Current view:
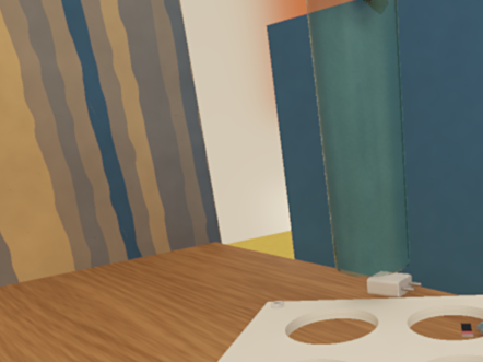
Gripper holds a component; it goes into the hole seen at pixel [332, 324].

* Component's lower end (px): (373, 266)
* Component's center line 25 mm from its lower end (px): (367, 198)
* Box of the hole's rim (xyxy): [285, 308, 378, 344]
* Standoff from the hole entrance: 13.7 mm
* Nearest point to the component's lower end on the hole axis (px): (328, 286)
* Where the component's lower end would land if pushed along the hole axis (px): (375, 301)
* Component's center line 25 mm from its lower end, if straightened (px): (368, 198)
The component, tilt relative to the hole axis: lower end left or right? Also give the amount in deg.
1° right
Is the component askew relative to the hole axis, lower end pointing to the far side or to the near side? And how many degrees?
2° to the far side
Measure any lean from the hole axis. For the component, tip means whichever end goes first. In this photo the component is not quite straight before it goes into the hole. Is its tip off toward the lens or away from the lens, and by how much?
Away from the lens, 2°
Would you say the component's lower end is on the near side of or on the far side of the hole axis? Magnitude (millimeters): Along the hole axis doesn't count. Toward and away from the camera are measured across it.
20.5 mm to the far side
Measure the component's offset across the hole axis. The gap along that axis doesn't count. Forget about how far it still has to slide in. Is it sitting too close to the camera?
No
